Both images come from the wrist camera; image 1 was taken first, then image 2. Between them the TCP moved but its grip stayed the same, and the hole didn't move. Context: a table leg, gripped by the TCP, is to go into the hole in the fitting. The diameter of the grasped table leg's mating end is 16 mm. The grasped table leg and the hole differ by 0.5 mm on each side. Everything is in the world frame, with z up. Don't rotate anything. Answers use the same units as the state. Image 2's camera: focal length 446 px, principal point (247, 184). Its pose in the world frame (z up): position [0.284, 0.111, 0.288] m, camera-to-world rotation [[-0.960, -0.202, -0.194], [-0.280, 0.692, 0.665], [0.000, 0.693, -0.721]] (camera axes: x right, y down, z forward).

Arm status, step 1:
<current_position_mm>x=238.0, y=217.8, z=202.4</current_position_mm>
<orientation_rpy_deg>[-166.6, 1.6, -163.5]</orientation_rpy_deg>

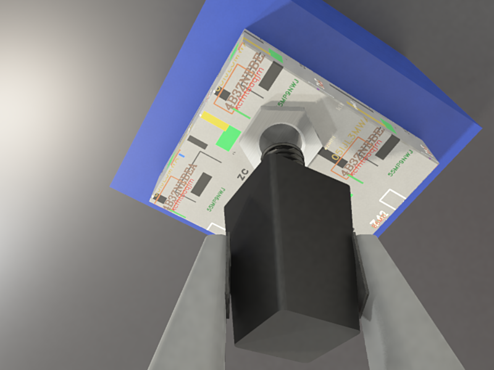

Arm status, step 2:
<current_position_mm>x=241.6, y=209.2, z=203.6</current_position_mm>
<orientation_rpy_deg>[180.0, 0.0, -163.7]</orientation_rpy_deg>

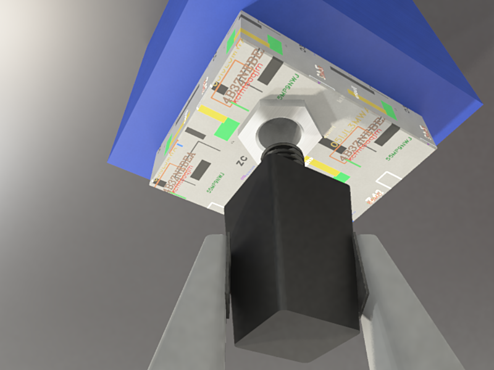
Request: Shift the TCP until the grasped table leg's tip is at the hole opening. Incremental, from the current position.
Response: x=-0.5, y=1.7, z=-14.2
